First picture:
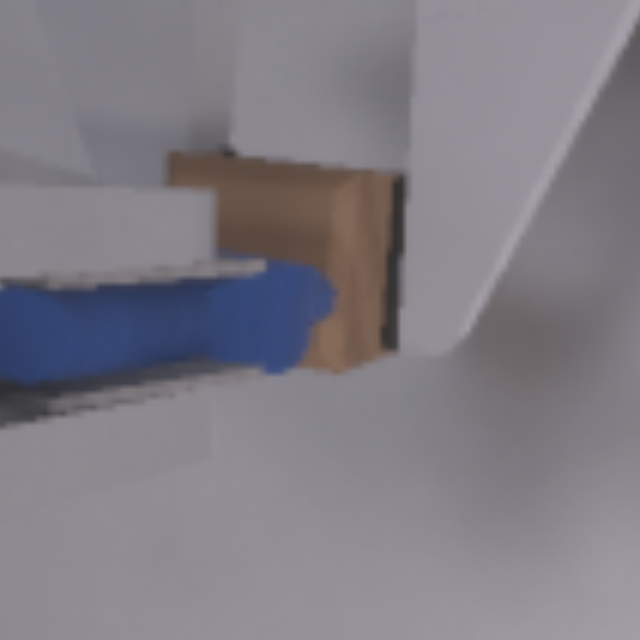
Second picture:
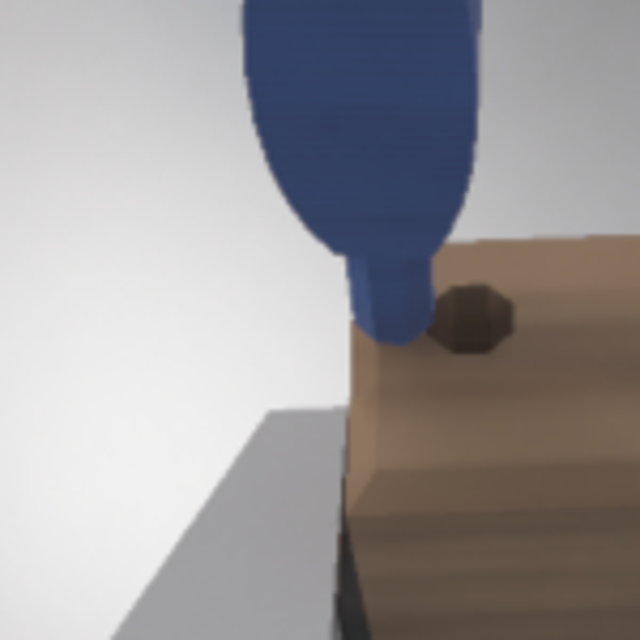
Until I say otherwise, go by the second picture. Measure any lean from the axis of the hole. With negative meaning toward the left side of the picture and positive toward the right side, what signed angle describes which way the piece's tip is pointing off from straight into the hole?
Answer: -2°
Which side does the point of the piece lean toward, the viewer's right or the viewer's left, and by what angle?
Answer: The viewer's left, 2°
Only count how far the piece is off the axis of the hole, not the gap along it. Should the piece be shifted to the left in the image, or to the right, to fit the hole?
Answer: It should be shifted to the right.
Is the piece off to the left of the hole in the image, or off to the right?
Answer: It's off to the left.
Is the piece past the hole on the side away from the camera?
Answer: Yes
